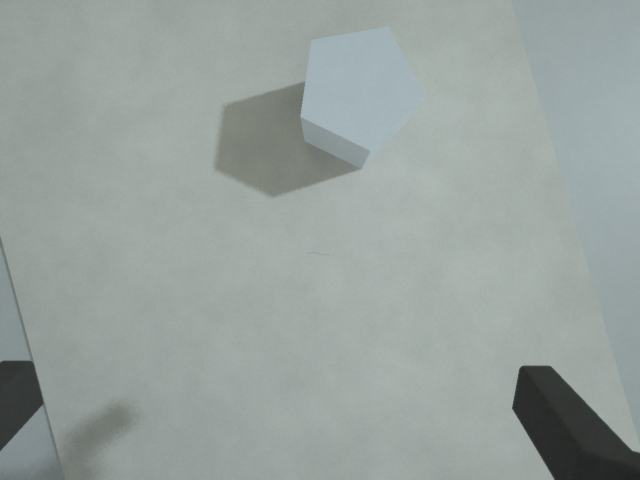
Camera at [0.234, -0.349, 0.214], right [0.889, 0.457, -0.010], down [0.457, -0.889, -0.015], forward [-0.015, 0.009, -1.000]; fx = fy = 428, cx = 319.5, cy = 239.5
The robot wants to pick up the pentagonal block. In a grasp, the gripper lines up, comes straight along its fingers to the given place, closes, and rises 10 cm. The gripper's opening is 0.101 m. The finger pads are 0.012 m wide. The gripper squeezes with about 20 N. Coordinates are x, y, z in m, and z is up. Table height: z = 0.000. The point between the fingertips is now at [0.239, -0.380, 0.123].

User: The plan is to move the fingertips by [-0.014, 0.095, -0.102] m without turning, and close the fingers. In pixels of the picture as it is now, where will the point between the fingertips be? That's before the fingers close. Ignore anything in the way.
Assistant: [369, 111]

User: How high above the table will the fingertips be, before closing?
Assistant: 0.021 m

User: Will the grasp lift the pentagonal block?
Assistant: Yes.

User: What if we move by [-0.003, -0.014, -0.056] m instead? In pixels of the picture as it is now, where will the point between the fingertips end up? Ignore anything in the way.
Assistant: [268, 364]

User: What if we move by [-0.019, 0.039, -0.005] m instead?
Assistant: [282, 184]

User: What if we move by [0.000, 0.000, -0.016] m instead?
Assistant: [283, 365]

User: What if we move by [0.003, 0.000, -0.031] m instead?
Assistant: [296, 354]

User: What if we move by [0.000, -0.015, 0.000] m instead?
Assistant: [244, 448]

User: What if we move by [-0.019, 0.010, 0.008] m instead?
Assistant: [208, 308]
